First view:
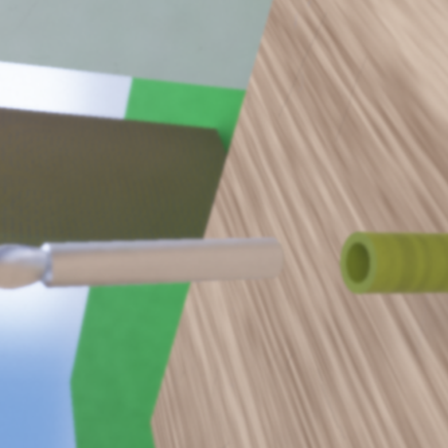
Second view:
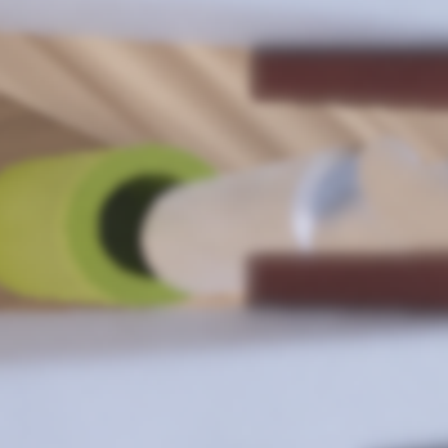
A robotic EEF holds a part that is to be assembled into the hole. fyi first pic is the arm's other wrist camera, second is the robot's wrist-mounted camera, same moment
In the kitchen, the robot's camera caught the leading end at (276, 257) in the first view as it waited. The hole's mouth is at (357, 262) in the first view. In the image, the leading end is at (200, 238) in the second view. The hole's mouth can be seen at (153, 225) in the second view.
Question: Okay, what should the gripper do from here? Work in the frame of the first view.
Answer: Swing the part's tail end 2° up in the image, pivoting on its leading end. Shift the part 0.7 mm down in the image. Then push it straight in.
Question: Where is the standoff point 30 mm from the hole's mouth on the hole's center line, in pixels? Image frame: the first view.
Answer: (158, 262)
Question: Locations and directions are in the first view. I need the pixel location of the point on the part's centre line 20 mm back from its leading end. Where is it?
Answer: (137, 262)
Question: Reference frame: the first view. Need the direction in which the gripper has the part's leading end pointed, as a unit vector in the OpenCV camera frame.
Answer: [0.95, -0.03, 0.32]
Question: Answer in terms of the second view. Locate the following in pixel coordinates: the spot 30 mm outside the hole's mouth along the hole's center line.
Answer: (281, 223)
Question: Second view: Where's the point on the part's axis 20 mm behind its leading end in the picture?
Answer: (293, 222)
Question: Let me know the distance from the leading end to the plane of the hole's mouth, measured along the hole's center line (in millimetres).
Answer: 12.9 mm
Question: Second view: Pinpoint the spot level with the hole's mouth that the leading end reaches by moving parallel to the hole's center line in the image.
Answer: (150, 238)
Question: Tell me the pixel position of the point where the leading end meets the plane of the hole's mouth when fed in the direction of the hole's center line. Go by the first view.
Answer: (358, 257)
